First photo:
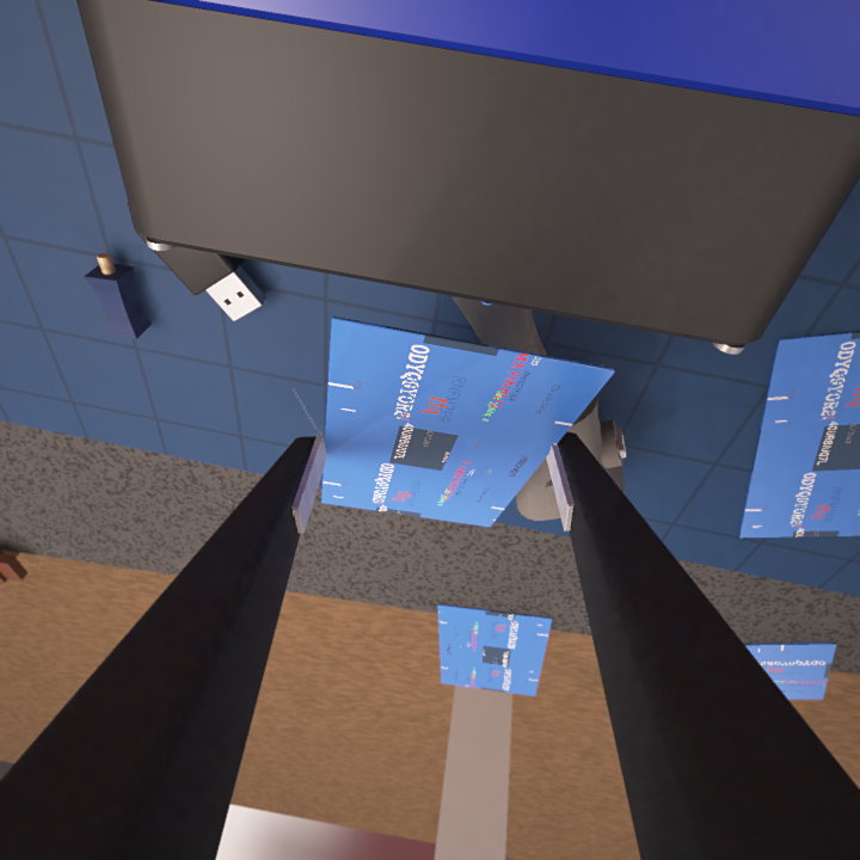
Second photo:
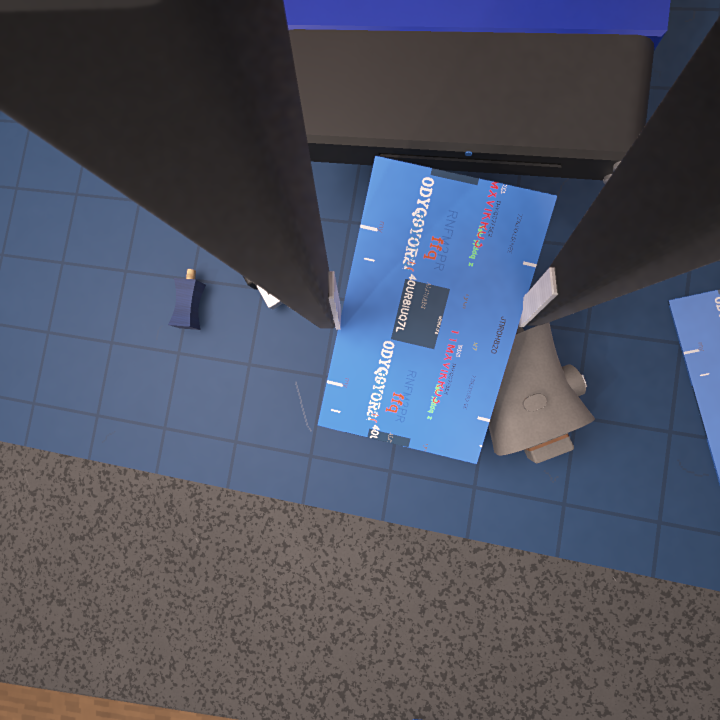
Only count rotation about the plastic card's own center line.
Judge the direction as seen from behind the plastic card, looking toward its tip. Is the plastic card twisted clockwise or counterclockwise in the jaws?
Counterclockwise
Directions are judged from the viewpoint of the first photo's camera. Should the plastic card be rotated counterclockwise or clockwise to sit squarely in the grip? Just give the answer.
Counterclockwise
